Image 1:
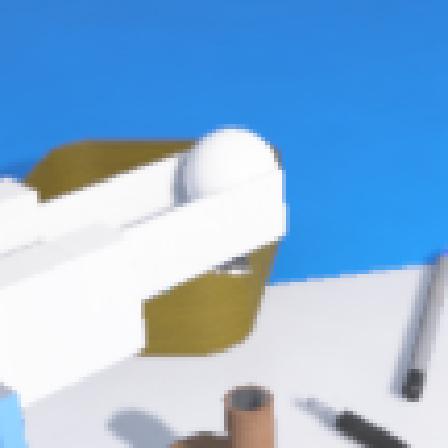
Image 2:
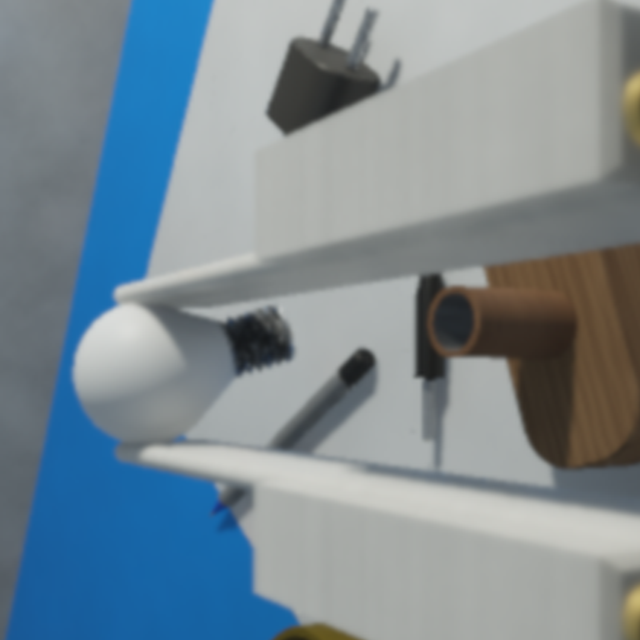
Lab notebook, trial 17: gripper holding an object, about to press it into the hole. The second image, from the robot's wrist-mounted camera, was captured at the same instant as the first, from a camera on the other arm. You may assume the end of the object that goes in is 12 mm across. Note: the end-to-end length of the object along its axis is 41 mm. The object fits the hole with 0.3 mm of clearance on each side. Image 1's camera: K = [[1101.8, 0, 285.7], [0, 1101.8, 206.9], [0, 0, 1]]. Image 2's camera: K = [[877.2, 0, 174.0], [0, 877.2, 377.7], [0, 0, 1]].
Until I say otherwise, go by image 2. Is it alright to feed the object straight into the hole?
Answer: No. Swing the object's tail end 18° up in the image and 18° toward the camera, pivoting on its leading end. Move the object 0.0031 m up in the image and 0.0008 m away from the camera. Then slide it straight in.
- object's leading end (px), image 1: (231,271)
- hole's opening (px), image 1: (248,398)
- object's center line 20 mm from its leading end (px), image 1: (231,201)
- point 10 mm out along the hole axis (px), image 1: (246,370)
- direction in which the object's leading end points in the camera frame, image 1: [0.01, 1.00, -0.03]
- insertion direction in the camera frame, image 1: [0.04, 0.91, 0.41]
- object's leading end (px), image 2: (284,332)
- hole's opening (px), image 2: (453,321)
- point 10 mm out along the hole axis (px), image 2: (415,320)
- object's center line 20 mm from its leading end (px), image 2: (184,362)
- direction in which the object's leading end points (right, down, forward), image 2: [0.95, -0.29, 0.10]
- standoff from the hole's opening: 0.0423 m
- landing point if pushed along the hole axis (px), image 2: (454,336)
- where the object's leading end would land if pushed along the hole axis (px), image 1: (239,395)
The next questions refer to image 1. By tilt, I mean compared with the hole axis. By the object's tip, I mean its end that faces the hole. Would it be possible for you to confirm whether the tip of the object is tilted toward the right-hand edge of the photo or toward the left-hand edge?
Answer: It is tilted toward the left-hand edge.
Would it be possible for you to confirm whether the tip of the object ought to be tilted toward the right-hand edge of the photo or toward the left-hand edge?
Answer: It ought to be tilted toward the right-hand edge.
